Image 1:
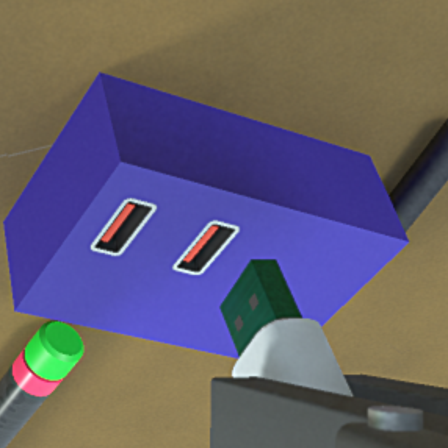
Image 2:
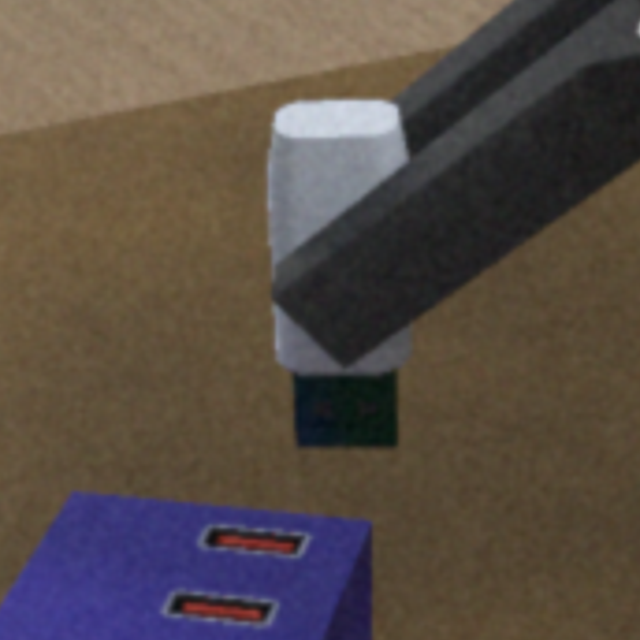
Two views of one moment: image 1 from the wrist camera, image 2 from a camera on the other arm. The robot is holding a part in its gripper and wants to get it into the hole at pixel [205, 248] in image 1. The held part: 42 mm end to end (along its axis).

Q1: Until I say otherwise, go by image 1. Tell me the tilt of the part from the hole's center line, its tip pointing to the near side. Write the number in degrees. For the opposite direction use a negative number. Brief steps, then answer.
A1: If it were straight, the part would be seen about 53° from end-on
It's seen about 58° from end-on
Its back end leans 58 - 53 = 5° to the far side, so its tip points to the near side
Answer: 5

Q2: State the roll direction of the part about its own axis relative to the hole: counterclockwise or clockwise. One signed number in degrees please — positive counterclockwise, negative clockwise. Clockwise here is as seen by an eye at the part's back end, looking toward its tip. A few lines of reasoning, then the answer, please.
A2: Across its tip, its midline runs from [233, 282] to [259, 283]
Matched to the hole, that would run from [235, 281] to [258, 284]
So it's rolled about 10° counterclockwise
Answer: 10

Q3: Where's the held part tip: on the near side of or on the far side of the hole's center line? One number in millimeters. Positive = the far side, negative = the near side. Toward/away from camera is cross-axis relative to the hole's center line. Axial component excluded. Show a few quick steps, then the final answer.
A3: Image 1: tip at [246, 282], hole at [205, 248]
Image 2: tip at [347, 438], hole at [220, 608]
Let g be the gap along the axis, d the offset away from image 1's camera, and s the offset to the right in image 1
s ≈ 4.8 mm
In image 1 it looks 6.7 mm out along the axis: 0.78 g + 0.63 d - 0.01 s = 6.7
In image 2 it looks 19.6 mm out along the axis: 0.85 g - 0.24 d - 0.46 s = 19.6
Solving: g = 21.3 mm, d = -15.6 mm
Answer: -15.6
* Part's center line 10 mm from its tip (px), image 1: [269, 336]
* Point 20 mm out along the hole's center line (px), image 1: [231, 339]
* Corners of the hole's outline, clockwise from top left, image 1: [212, 222], [236, 229], [198, 273], [175, 267]
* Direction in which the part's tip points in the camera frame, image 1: [-0.19, -0.76, 0.62]
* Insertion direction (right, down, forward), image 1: [-0.09, -0.74, 0.67]
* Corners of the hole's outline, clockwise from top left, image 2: [176, 592], [274, 603], [264, 624], [165, 613]
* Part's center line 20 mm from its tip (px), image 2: [342, 292]
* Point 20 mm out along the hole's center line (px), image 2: [214, 464]
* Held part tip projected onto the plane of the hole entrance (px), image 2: [348, 591]
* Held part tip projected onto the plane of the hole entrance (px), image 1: [216, 184]
